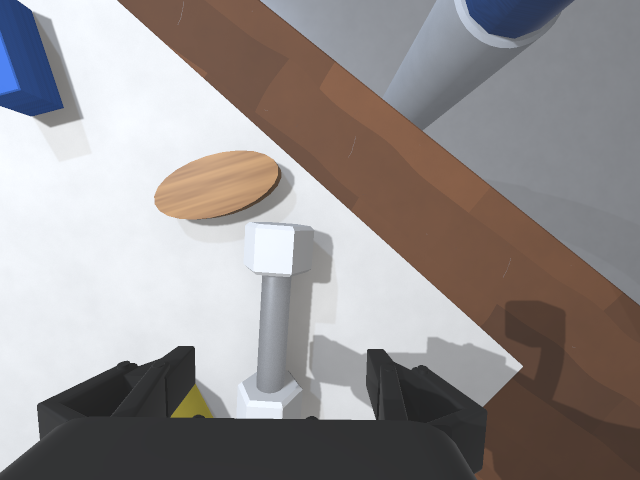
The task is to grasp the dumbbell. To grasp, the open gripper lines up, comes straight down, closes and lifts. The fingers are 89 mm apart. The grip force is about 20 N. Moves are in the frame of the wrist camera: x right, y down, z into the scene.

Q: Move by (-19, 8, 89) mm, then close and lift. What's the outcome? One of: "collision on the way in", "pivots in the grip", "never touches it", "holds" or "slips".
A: holds

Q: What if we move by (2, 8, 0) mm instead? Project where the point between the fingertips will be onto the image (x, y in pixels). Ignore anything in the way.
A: (285, 381)

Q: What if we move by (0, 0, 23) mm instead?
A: (286, 348)
